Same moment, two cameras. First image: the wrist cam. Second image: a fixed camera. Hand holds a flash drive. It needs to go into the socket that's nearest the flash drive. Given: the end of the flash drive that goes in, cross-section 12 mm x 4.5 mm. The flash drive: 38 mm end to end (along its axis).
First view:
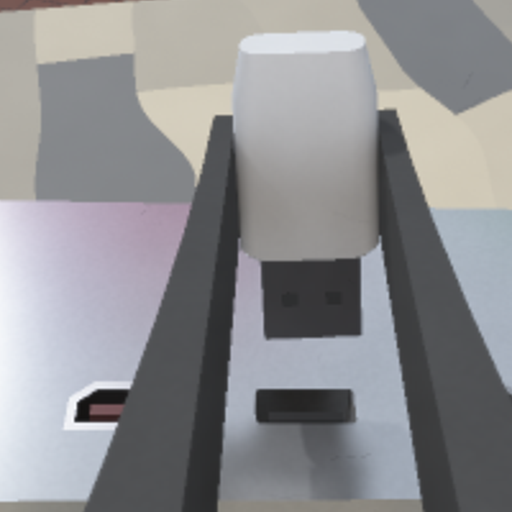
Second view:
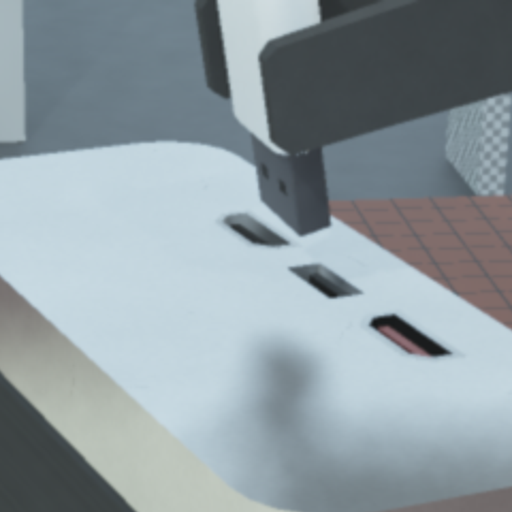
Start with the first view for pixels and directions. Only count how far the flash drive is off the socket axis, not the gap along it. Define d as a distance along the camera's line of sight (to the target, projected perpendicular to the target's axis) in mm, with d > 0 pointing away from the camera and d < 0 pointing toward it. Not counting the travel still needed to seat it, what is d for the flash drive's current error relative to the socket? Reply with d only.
4
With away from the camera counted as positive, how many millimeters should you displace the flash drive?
-4 mm
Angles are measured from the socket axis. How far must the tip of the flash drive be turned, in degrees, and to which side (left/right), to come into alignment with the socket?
6 degrees, left
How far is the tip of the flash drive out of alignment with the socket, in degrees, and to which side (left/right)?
6 degrees, right
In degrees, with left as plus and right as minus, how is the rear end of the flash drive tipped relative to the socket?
+6°
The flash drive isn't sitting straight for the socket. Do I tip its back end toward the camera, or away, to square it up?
Toward
